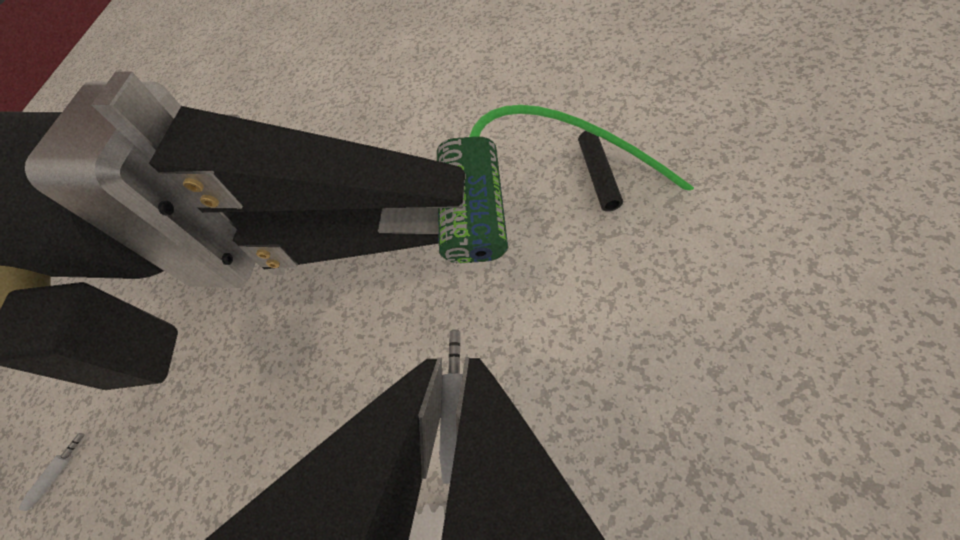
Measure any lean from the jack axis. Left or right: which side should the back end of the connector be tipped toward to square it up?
Right

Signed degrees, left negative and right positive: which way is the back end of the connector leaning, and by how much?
-4°

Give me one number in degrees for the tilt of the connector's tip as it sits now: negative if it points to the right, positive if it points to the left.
-4°

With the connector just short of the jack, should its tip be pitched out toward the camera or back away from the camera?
Back away from the camera

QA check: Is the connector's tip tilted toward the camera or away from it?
The tip is tilted 2° toward the camera.

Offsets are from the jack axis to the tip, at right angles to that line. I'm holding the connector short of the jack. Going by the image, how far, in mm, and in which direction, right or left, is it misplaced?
10.0 mm, left

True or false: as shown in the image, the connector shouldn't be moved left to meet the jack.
True

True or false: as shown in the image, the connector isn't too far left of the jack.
False
